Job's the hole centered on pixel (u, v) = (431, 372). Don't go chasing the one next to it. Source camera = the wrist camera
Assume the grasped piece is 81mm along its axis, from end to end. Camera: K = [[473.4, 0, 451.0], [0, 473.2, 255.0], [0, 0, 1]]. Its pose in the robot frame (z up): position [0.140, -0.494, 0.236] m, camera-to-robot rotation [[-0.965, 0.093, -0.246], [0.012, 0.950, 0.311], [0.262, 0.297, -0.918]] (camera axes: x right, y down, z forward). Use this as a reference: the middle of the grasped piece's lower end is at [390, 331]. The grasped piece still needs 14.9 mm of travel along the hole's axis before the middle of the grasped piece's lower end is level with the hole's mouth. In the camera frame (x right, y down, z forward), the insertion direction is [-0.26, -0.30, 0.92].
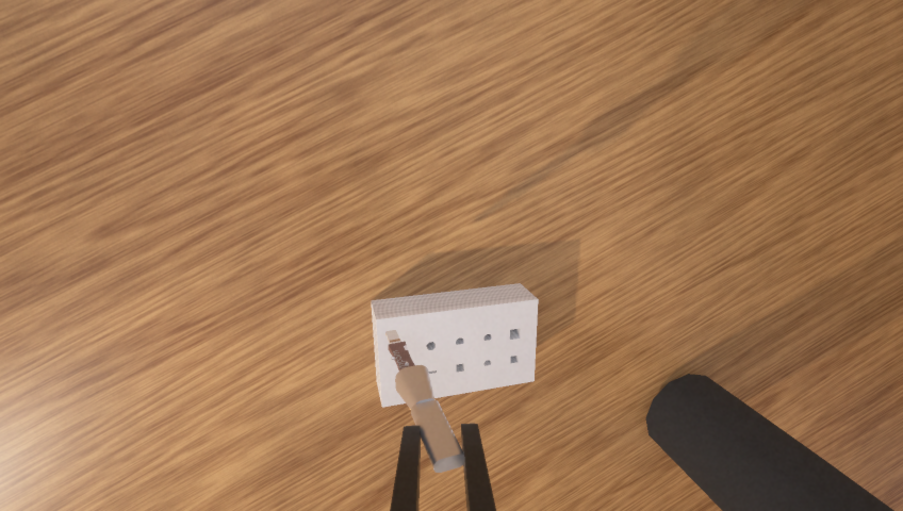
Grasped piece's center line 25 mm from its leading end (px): [404, 362]
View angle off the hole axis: 34°
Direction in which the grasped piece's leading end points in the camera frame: [-0.34, -0.37, 0.87]
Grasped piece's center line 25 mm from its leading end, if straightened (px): [399, 358]
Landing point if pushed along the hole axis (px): [386, 318]

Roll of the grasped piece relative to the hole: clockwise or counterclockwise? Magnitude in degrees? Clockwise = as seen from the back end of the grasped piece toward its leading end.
Unclear from this view: probably between 9° clockwise and 22° counterclockwise. I'd look again from closer, or from another side.

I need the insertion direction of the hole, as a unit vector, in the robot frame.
[0.00, 0.00, -1.00]

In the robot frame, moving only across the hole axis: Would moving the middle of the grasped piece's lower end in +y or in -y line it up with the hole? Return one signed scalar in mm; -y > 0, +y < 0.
-34.3

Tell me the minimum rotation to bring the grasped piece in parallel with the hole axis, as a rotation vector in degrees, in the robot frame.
[5, 5, 0]

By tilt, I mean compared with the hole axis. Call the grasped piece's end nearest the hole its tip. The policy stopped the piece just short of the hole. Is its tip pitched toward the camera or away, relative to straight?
Its tip is pitched toward the camera.

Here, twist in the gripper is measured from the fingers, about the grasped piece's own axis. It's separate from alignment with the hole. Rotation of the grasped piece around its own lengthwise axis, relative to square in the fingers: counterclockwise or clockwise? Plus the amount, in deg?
Can't tell exactly from this view: probably between 28° clockwise and 3° counterclockwise. A closer look or another angle would help.

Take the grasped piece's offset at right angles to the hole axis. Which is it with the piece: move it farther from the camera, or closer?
Move it farther from the camera, 39.1 mm.

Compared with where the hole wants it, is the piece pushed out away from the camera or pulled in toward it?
Pulled in

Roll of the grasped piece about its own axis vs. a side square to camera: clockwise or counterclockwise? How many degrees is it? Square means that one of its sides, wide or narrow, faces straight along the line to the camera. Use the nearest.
Hard to tell from this view: probably between 31° clockwise and 1° counterclockwise. A closer look or another angle would help.
